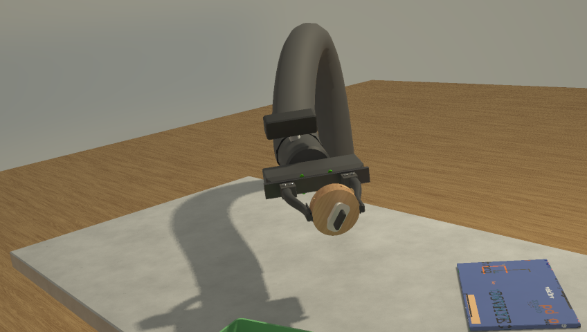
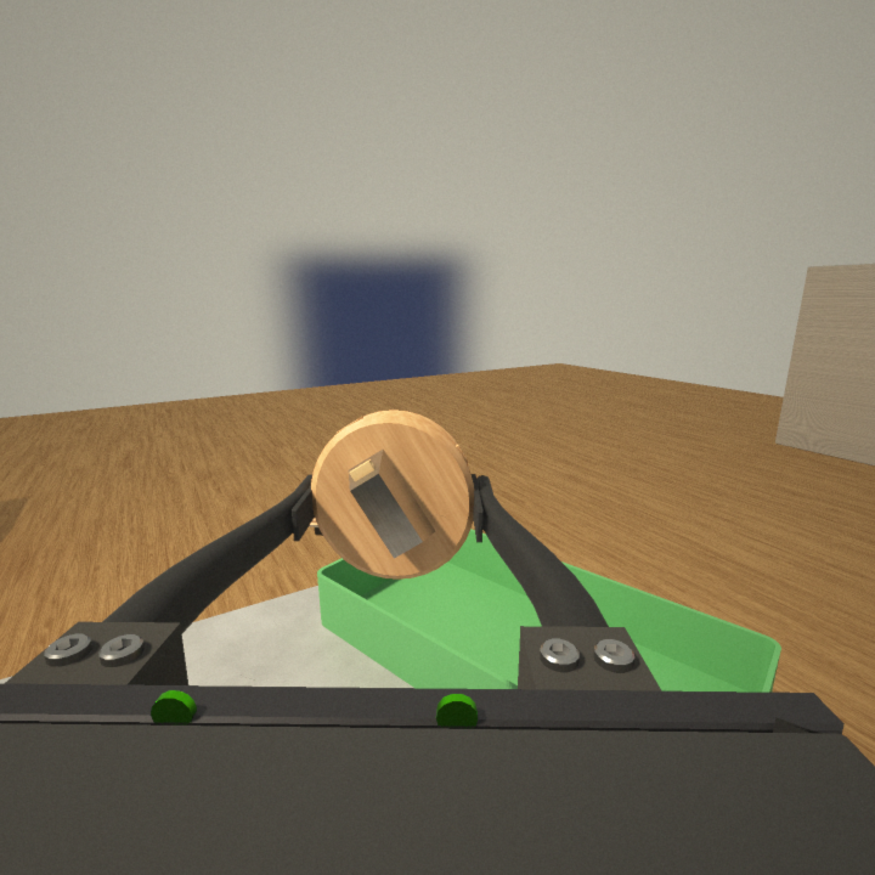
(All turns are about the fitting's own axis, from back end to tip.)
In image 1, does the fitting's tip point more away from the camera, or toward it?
Toward
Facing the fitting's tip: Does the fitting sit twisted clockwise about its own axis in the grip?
Yes
